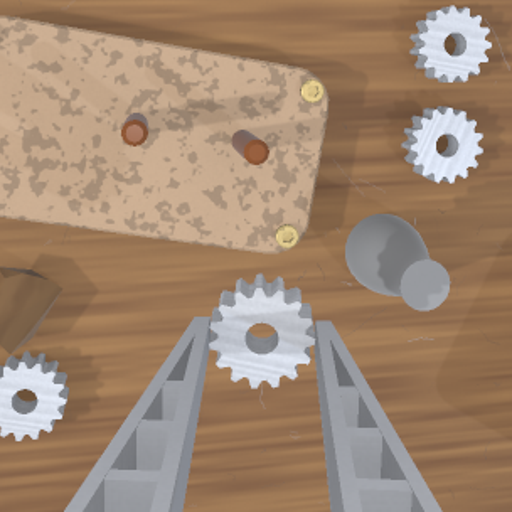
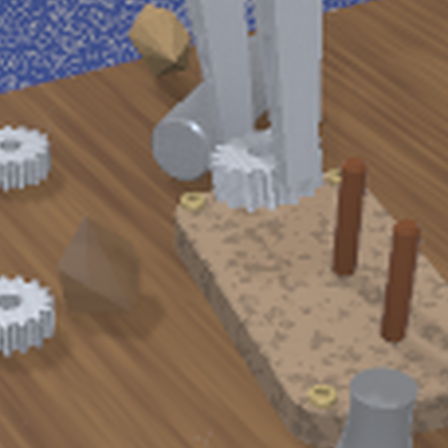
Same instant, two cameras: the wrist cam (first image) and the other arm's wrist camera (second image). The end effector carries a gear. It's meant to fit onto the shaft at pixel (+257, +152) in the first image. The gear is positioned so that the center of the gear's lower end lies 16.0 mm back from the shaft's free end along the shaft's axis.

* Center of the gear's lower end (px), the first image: (262, 322)
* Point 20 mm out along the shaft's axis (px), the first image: (271, 164)
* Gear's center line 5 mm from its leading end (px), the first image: (262, 333)
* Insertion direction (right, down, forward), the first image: [-0.14, -0.05, 0.99]
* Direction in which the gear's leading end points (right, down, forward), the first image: [0.02, -0.14, 0.99]
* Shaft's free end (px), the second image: (408, 223)
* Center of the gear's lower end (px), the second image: (269, 187)
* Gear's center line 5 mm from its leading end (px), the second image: (266, 161)
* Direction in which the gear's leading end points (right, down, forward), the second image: [0.17, 0.78, 0.61]
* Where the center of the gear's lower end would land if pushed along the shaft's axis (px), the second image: (264, 261)
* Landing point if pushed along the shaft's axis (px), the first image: (251, 298)
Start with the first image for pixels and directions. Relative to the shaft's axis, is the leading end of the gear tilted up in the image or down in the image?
Up
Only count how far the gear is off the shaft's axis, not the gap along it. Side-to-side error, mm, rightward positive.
-1 mm
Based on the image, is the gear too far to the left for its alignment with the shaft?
Yes
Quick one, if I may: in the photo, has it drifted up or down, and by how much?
Down, 33 mm
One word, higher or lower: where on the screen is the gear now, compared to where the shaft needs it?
lower
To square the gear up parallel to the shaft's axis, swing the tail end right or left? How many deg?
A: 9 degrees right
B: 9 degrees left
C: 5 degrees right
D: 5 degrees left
A
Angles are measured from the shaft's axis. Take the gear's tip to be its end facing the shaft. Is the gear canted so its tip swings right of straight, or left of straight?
Right
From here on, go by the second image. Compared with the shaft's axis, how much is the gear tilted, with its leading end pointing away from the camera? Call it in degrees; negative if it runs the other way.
-5
